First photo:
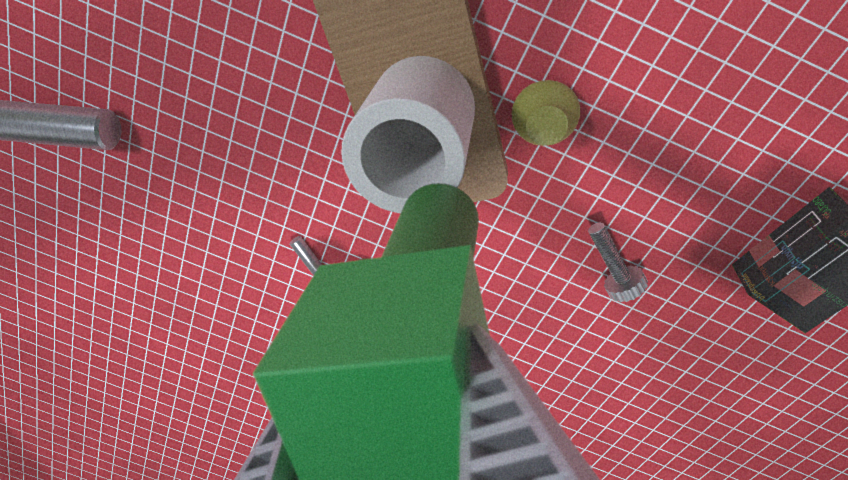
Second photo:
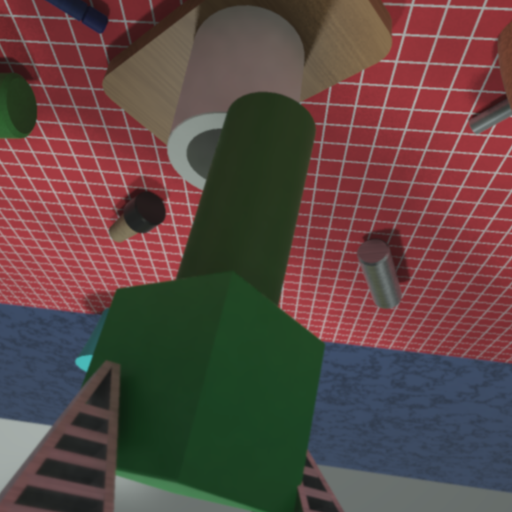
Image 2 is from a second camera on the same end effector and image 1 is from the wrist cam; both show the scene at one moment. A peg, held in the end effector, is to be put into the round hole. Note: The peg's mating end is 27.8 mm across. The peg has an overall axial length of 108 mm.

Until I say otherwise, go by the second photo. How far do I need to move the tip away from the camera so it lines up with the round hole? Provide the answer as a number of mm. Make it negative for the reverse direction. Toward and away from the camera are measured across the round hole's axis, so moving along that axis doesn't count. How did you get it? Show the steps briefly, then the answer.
The second photo: tip at (271,121), round hole at (228,159)
The first photo: tip at (440,217), round hole at (402,160)
Let g be the gap along the axis, d the offset away from the second photo's camera, and s the offset to the right in the second photo
s ≈ 11.6 mm
In the second photo it looks -13.7 mm out along the axis: 0.77 g + 0.64 d - 0.03 s = -13.7
In the first photo it looks 20.5 mm across the axis (right is positive): -0.99 d - 0.14 s = 20.5
Solving: g = 1.2 mm, d = -22.3 mm
Answer: 22.3
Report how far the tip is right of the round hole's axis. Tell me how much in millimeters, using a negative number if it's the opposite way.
11.6
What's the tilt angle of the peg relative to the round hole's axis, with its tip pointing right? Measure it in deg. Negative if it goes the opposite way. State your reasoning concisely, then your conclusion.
Tip at (271,121)
50 mm back along its center line: (234,263)
If it were straight, that would be at (251,261)
The difference has a component of 16.1 px left
At about 3.76 px/mm, that's 16.1 / 3.76 = 4.3 mm
Its rear end leans asin(4.3 / 50) = 5° that way, so its tip points right
Answer: 5
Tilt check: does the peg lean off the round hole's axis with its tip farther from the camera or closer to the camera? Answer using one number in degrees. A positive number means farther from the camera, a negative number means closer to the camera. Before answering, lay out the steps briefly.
Tip at (271,121)
50 mm back along its center line: (234,263)
If it were straight, that would be at (251,261)
The difference has a component of 5.1 px farther from the camera
At about 1.87 px/mm, that's 5.1 / 1.87 = 2.7 mm
Its rear end leans asin(2.7 / 50) = 3° that way, so its tip points closer to the camera
Answer: -3
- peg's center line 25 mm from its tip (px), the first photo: (431,249)
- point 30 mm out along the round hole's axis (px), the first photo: (385,201)
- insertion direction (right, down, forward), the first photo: [0.15, -0.54, 0.83]
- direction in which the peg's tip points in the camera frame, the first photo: [0.15, -0.45, 0.88]
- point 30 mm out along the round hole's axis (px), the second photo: (215,232)
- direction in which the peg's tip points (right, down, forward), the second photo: [0.24, -0.88, 0.41]
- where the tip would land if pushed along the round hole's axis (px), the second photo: (272,118)
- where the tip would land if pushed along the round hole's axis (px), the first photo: (441,215)
